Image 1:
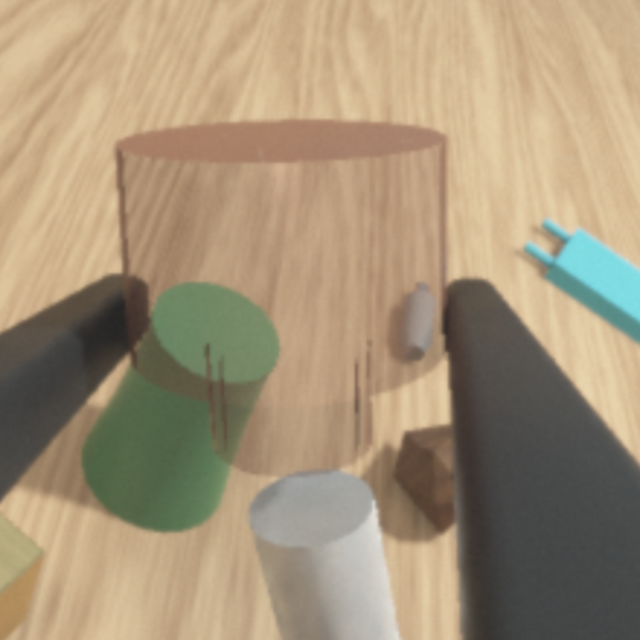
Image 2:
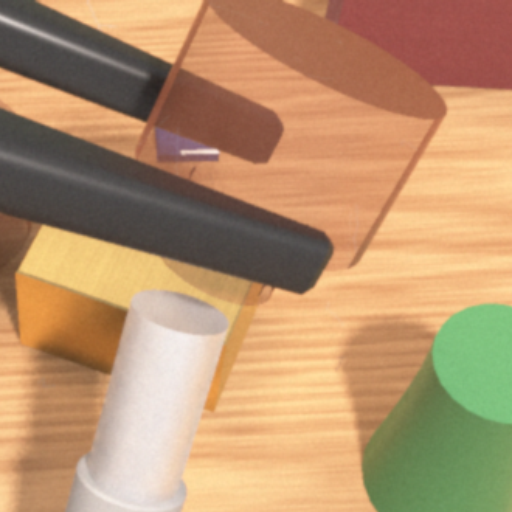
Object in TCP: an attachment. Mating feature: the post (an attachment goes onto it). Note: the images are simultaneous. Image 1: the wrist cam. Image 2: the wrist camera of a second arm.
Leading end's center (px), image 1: (292, 441)
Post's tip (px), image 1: (310, 506)
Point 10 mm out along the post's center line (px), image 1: (299, 453)
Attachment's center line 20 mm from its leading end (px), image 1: (286, 317)
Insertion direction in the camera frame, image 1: [0.10, 0.95, 0.29]
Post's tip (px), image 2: (180, 311)
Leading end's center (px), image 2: (213, 268)
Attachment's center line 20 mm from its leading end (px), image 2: (260, 179)
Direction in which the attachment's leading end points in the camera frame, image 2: [-0.39, 0.78, 0.49]
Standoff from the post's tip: 9.3 mm
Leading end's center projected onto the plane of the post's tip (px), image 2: (200, 312)
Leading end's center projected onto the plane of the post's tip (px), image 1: (302, 490)

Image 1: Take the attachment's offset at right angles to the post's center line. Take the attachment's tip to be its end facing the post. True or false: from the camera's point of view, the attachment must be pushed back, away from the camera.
False

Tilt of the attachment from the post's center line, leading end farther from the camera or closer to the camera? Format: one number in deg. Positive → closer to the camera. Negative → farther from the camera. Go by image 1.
8

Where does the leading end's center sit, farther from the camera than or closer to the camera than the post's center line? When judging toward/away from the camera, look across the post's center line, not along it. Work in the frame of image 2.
Farther

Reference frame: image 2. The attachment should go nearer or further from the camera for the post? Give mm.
Nearer, 2.7 mm.
